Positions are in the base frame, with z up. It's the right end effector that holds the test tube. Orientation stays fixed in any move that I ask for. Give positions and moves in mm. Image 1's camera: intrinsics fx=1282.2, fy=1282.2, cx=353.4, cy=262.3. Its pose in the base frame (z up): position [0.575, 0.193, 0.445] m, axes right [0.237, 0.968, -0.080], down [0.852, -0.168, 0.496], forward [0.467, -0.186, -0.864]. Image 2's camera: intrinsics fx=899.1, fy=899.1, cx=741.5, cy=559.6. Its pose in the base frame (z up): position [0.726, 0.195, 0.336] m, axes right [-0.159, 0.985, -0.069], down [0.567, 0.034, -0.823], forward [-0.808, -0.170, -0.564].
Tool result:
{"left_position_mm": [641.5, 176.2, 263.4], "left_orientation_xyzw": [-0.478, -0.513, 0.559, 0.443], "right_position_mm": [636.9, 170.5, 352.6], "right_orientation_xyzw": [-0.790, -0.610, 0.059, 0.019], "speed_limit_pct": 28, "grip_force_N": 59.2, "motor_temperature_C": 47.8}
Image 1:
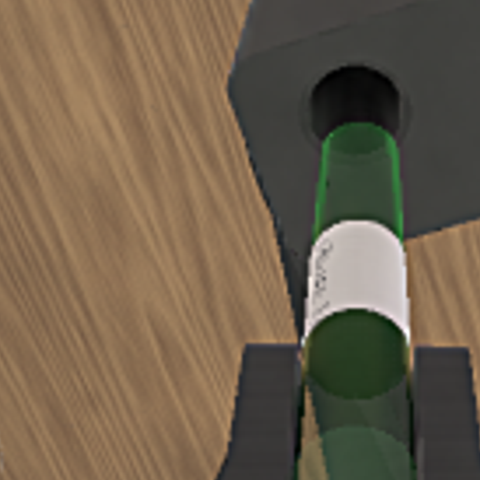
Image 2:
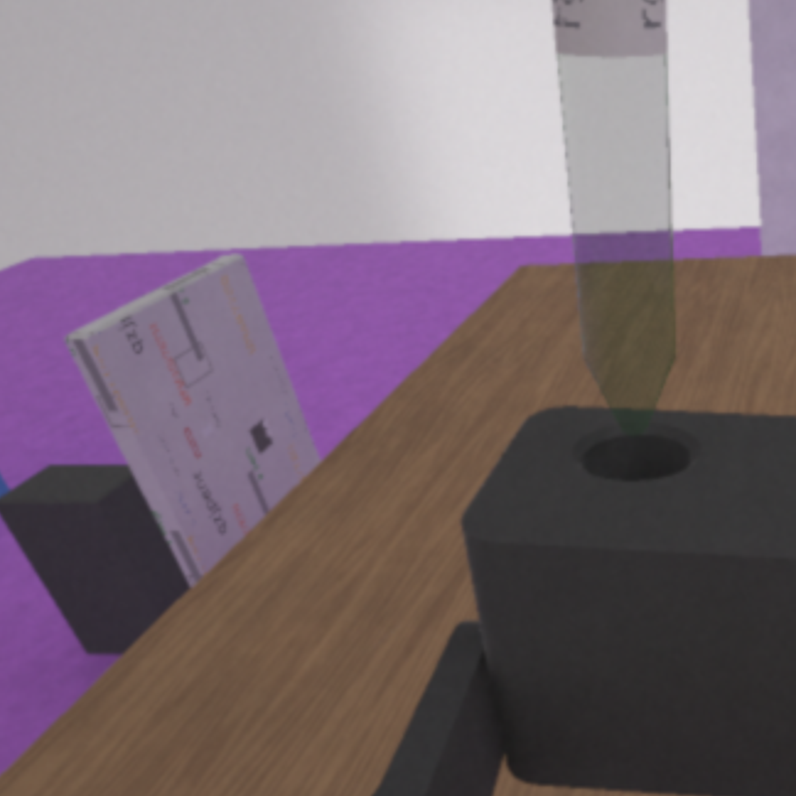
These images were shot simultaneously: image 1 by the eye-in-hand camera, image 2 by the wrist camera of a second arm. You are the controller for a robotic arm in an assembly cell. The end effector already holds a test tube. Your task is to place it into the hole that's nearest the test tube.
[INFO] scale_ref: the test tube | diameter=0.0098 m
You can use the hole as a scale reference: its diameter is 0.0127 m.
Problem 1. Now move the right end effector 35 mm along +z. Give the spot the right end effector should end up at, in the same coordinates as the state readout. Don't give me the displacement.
[636.9, 170.5, 387.6]
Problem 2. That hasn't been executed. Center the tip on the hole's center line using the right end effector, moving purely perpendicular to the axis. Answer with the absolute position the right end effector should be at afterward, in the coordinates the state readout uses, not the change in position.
[635.4, 170.2, 352.6]
